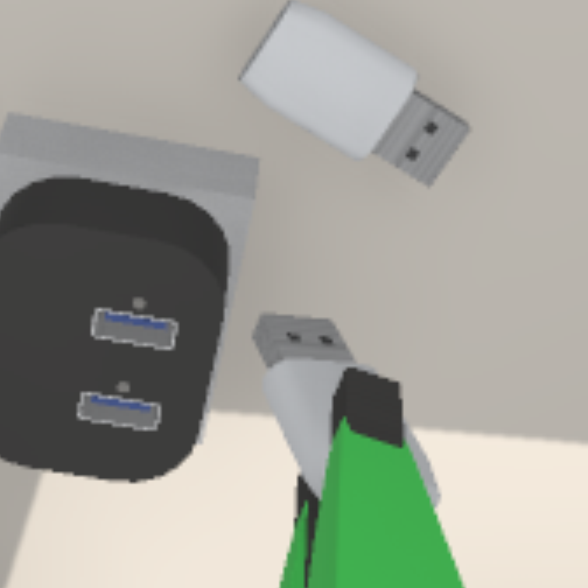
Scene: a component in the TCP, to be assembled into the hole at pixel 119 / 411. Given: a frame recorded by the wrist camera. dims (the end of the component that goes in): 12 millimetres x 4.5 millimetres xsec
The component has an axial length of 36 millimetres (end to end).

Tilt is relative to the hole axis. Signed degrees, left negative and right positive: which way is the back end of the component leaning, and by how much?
+20.4°
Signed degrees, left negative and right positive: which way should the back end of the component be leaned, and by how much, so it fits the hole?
-20.4°
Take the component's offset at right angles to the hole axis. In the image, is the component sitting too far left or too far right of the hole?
Right
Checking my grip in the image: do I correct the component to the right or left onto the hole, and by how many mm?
Left, 24.7 mm
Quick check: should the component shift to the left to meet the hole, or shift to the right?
It should shift to the left.
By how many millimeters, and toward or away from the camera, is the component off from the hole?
26.6 mm toward the camera.
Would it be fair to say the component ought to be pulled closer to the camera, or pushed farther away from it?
pushed
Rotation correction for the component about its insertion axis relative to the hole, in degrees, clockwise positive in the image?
-9.4
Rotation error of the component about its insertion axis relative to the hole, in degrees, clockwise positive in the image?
+9.4
